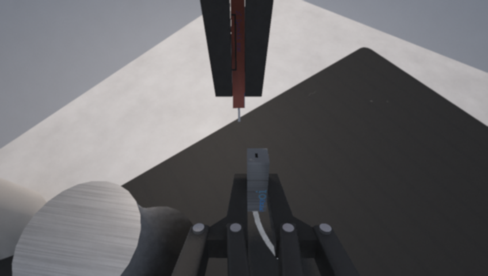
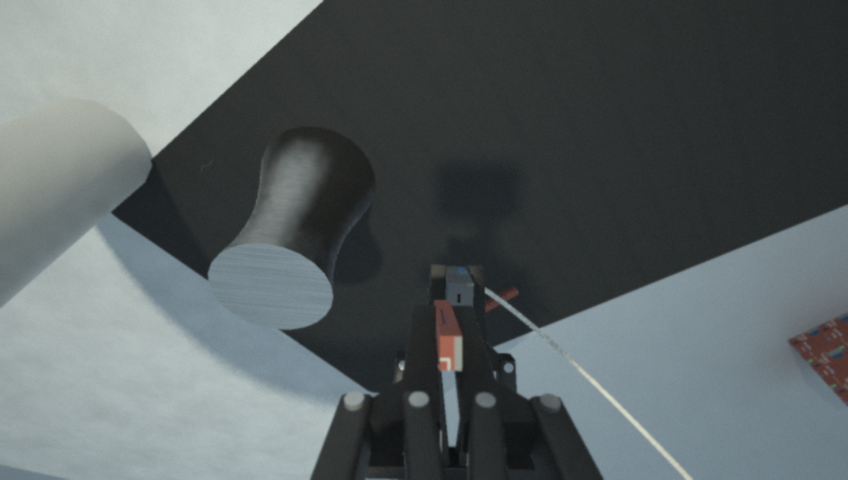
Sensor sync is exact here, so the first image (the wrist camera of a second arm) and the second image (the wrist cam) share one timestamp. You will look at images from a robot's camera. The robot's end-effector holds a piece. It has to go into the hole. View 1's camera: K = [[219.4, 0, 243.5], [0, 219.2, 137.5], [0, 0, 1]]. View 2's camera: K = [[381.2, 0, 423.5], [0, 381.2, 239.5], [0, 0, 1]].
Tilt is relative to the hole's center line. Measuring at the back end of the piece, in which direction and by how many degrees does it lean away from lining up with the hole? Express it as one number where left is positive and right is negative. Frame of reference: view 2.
-2°

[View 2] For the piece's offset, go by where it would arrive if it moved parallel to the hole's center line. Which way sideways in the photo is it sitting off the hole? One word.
left

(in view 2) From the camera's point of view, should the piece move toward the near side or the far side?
Toward the far side.

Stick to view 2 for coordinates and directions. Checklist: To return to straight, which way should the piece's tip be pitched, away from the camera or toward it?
The tip should be pitched 7° toward the camera.
